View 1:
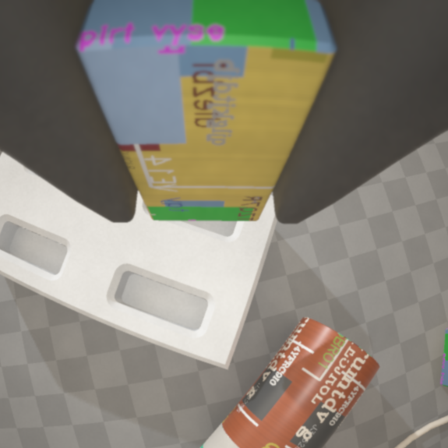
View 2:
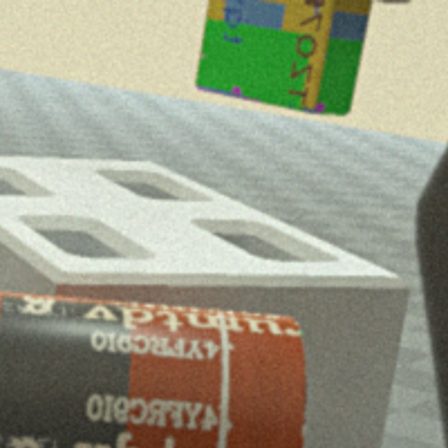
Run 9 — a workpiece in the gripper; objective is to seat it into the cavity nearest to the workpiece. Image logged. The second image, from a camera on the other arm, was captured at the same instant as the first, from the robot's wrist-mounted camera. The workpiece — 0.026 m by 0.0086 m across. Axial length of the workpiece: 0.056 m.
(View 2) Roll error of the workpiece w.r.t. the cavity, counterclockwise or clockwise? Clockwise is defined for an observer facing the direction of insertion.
Counterclockwise
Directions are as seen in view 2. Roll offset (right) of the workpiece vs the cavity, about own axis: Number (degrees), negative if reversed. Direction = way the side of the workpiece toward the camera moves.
19
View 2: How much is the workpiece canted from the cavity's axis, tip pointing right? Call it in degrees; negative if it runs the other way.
-2
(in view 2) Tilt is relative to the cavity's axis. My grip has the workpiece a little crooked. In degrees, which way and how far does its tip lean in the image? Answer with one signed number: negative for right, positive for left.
2°
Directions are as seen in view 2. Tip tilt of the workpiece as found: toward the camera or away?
As found, the tip is tilted 2° toward the camera.
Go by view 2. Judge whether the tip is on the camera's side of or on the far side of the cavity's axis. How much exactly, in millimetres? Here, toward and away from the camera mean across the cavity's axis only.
Camera's side, 7 mm
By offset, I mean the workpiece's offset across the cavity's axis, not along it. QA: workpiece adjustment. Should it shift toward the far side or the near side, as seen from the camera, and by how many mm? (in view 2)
Far side, 7 mm
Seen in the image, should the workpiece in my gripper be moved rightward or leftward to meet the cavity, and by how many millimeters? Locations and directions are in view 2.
Rightward, 2 mm
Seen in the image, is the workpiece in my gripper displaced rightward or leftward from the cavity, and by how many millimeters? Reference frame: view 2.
Leftward, 2 mm
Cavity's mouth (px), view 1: [194, 206]
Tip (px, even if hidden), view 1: [205, 204]
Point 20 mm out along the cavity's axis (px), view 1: [191, 183]
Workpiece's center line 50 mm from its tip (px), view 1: [206, 53]
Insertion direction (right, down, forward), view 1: [0.00, 0.24, 0.97]
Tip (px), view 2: [269, 102]
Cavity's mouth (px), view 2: [261, 239]
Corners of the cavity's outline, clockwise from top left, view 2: [197, 220], [253, 222], [331, 259], [270, 258]
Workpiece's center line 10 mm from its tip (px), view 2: [281, 33]
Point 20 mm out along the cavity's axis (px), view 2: [280, 110]
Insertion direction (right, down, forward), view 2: [-0.08, 0.92, 0.37]
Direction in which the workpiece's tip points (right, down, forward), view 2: [-0.12, 0.93, 0.35]
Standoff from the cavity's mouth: 22 mm
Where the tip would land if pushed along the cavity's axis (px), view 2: [248, 246]
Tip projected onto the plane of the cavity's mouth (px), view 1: [205, 226]
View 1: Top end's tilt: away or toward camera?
away
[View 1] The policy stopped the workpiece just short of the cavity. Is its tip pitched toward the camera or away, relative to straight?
Its tip is pitched toward the camera.
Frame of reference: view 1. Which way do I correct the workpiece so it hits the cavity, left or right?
left
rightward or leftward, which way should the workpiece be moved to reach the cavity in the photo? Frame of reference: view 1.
leftward
